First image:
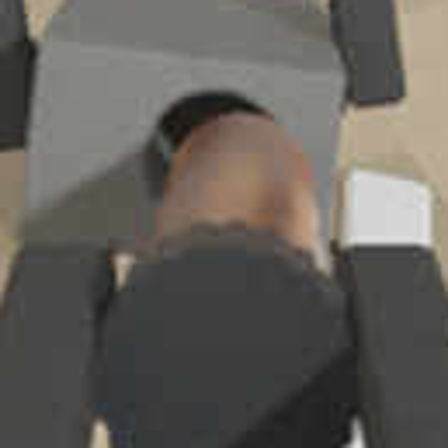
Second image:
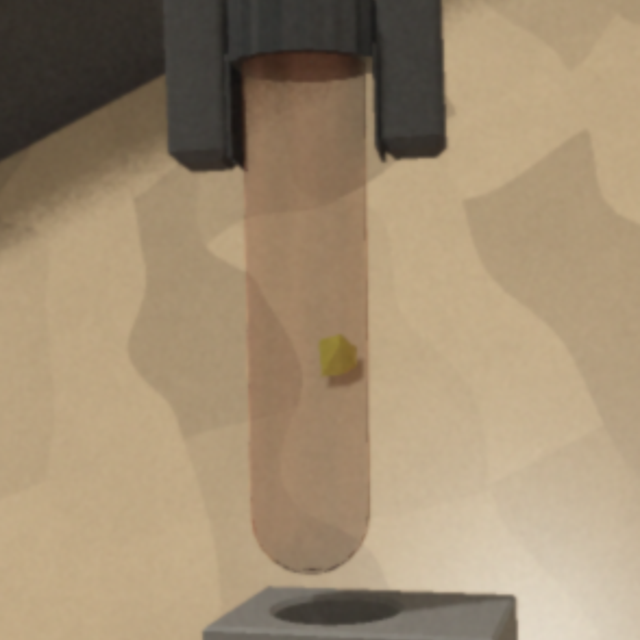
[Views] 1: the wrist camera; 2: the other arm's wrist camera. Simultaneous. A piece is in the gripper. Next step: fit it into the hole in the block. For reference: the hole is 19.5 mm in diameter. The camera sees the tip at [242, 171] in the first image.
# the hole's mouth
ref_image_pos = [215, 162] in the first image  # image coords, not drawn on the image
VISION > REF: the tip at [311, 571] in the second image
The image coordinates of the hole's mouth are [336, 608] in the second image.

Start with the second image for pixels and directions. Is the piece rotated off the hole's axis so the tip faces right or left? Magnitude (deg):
left, 1°
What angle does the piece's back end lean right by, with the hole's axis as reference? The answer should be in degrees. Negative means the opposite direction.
1
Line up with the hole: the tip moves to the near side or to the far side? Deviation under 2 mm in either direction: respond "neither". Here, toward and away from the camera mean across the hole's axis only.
neither
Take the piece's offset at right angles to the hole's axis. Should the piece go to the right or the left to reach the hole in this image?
The right
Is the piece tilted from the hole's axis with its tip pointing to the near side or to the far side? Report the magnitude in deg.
far side, 3°
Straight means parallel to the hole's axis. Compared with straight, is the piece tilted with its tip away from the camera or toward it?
It's tilted with its tip away from the camera.
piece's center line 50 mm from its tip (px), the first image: [235, 269]
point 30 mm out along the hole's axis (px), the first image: [212, 225]
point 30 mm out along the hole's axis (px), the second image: [331, 417]
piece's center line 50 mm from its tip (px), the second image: [306, 251]
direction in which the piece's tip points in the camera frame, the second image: [0.01, 1.00, 0.08]
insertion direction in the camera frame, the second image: [0.03, 1.00, 0.02]
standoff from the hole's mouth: 5.8 mm
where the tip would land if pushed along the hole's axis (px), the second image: [312, 608]
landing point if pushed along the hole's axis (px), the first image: [242, 161]
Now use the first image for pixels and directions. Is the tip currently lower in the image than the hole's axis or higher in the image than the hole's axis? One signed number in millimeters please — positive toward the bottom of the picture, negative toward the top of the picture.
-0.3
